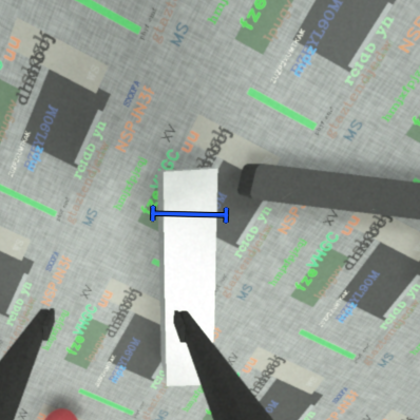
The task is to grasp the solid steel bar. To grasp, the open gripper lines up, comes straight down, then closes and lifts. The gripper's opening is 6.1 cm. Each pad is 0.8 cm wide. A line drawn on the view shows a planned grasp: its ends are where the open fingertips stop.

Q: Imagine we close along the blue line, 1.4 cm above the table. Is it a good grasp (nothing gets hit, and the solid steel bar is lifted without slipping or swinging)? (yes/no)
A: no
